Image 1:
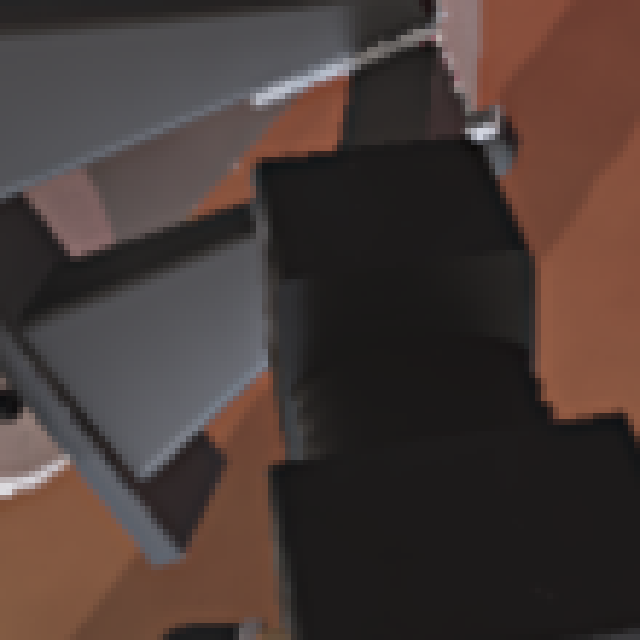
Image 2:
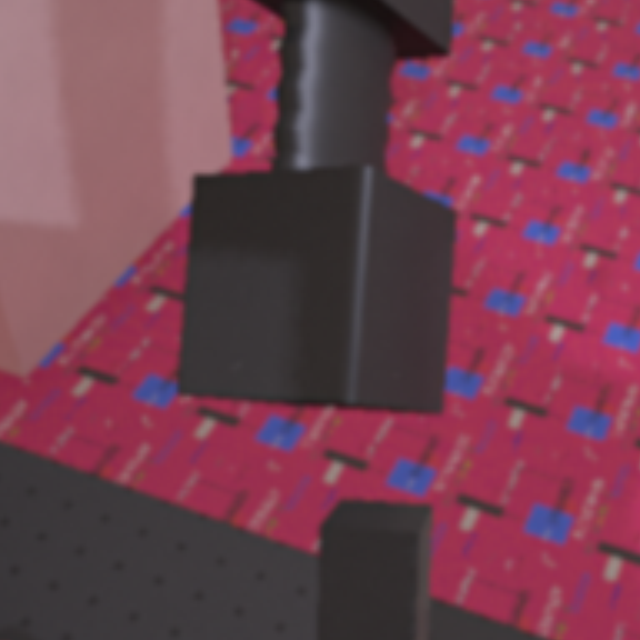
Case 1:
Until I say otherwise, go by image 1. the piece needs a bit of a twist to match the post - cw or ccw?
ccw
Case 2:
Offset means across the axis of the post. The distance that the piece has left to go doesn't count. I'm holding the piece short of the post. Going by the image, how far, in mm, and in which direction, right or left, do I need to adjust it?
2.1 mm, right
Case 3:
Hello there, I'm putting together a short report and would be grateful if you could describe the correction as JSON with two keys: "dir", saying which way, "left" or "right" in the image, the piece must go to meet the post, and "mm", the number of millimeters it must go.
{"dir": "right", "mm": 2.1}
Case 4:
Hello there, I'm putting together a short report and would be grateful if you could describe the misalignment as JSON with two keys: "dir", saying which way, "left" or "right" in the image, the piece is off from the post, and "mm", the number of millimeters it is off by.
{"dir": "left", "mm": 2.1}
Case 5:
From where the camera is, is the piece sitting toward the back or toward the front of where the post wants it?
front
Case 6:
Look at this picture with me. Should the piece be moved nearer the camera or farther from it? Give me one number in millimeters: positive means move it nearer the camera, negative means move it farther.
-7.9 mm
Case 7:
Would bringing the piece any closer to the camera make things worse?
Yes
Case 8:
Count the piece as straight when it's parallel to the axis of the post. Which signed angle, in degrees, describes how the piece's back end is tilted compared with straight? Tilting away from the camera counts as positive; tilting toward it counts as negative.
-5.9°
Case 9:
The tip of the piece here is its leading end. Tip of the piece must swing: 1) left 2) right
2
